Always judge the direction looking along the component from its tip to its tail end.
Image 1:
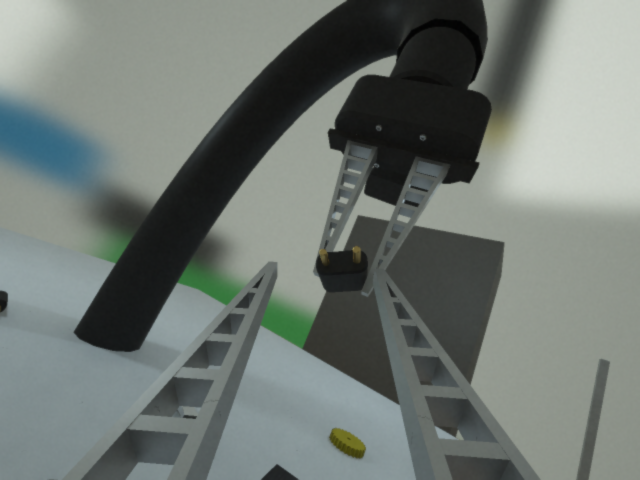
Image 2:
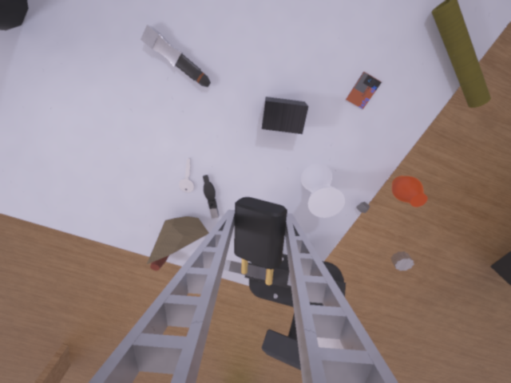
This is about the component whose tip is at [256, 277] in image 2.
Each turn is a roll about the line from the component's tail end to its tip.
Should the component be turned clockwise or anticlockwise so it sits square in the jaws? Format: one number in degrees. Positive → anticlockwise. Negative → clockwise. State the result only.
-27
